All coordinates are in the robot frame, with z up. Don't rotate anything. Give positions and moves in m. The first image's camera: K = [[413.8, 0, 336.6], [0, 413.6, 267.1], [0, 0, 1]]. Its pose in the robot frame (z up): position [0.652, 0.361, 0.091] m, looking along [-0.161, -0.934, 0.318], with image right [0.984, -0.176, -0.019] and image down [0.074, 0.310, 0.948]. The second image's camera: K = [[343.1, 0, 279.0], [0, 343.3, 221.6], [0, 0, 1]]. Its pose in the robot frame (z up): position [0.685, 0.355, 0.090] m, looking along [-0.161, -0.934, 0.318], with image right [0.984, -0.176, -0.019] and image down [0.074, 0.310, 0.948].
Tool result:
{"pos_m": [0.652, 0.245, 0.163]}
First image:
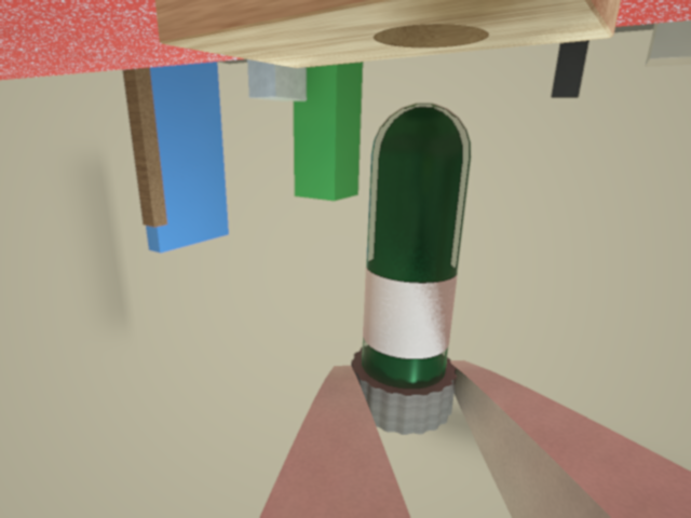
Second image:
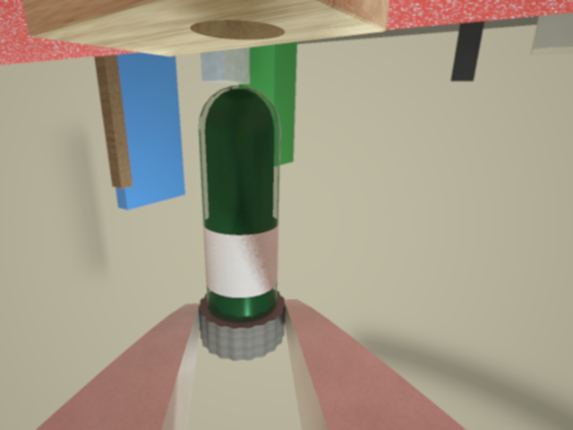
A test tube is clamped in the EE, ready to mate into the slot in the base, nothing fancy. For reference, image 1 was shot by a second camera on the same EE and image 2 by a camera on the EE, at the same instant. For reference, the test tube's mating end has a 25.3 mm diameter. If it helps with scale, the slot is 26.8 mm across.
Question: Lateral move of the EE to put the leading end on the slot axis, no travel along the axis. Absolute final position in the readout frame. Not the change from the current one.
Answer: [0.652, 0.245, 0.163]
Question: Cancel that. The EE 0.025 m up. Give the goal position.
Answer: [0.652, 0.245, 0.188]
